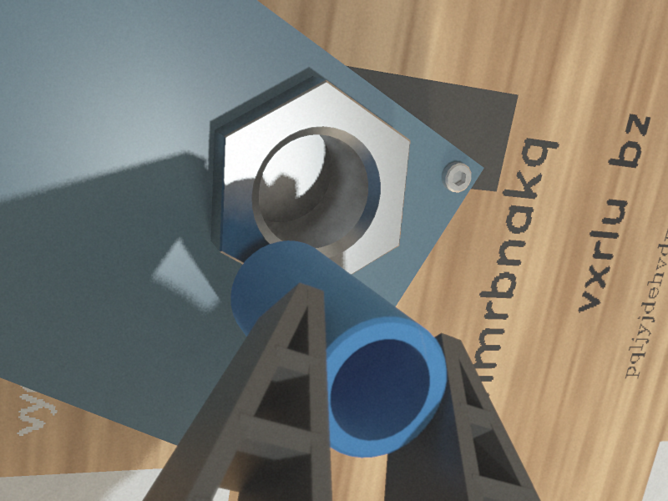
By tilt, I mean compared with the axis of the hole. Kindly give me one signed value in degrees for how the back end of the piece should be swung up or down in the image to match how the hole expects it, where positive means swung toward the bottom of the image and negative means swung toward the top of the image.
+3°

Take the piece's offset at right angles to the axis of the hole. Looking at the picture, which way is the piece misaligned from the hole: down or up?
Down

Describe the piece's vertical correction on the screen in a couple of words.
Move it up

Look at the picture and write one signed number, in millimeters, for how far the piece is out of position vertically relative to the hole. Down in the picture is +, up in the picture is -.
+19.4 mm

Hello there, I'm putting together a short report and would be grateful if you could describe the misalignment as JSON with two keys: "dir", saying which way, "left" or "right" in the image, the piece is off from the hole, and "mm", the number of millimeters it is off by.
{"dir": "left", "mm": 8.4}

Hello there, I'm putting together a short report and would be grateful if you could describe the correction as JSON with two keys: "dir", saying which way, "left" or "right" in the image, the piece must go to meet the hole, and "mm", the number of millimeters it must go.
{"dir": "right", "mm": 8.4}

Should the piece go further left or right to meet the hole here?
right
